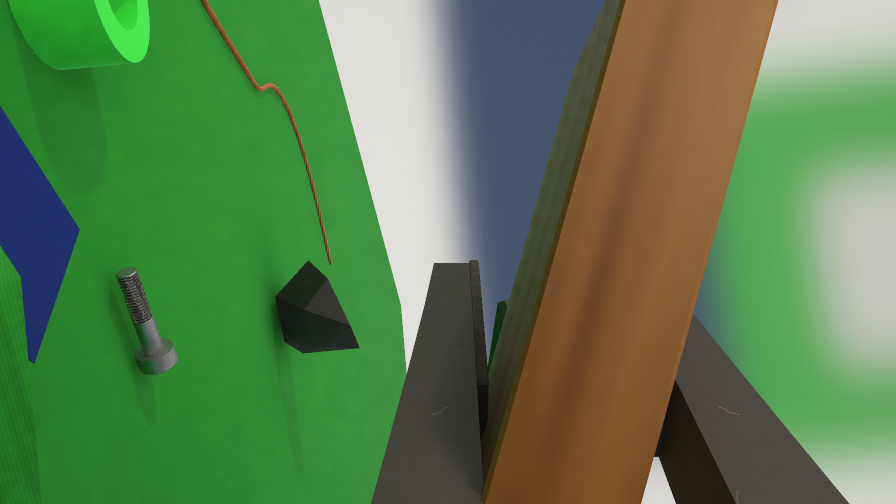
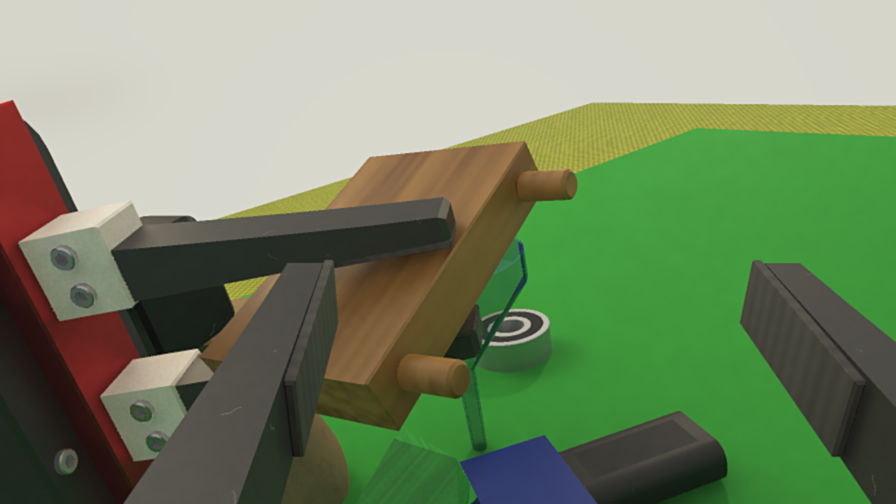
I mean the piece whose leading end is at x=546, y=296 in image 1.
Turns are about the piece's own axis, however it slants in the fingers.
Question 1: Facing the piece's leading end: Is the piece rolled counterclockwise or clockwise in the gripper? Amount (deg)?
15.8° counterclockwise
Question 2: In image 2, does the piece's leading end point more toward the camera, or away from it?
Toward
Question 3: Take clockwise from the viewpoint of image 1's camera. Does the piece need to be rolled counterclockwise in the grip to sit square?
Yes
